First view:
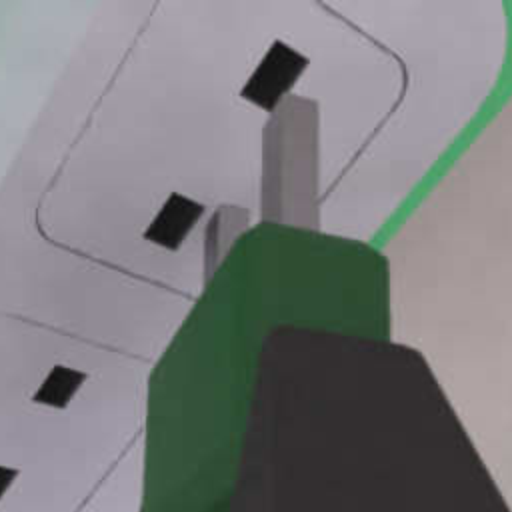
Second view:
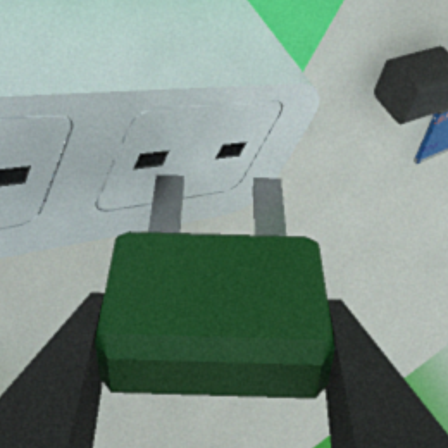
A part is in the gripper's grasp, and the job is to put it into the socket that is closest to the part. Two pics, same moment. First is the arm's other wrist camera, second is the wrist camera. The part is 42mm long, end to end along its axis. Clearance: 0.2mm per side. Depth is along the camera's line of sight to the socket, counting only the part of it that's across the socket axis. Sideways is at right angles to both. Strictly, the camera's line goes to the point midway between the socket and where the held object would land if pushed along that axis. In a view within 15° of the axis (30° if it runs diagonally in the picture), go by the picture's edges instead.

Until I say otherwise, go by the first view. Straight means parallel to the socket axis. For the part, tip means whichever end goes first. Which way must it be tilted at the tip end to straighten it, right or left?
left

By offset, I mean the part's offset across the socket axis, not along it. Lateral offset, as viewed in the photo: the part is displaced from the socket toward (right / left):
Right

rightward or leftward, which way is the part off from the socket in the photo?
rightward

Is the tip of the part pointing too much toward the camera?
Yes

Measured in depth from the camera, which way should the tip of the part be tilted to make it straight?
Away from the camera

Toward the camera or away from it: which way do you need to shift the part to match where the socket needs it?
Away

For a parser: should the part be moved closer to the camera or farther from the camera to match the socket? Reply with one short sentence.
It should be moved farther from the camera.

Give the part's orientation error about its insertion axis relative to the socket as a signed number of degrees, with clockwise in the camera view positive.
-21°
